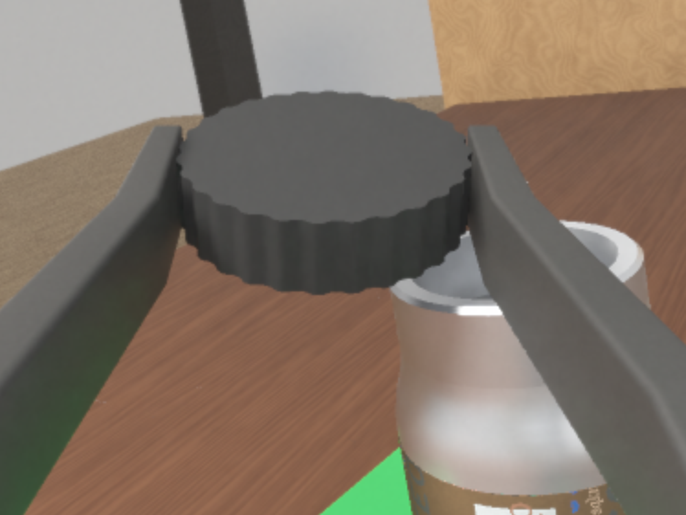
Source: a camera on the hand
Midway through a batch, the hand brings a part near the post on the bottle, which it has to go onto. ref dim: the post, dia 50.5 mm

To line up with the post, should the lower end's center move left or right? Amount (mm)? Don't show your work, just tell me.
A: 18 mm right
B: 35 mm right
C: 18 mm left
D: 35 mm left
B
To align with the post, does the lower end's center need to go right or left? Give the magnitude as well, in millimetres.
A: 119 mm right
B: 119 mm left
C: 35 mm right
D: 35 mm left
C
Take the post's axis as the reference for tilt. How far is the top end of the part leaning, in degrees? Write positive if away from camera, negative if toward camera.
-15°
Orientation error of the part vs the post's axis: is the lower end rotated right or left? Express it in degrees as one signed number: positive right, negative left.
-11
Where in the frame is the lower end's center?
(324, 211)
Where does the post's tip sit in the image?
(511, 259)
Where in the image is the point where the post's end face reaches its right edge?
(632, 240)
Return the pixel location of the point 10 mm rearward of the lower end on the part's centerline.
(324, 167)
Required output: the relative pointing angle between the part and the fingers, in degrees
90°
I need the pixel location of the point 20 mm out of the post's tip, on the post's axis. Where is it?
(497, 163)
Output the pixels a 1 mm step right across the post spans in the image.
5.0
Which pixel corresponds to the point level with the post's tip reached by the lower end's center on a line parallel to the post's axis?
(338, 288)
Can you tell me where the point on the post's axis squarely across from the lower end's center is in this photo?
(500, 182)
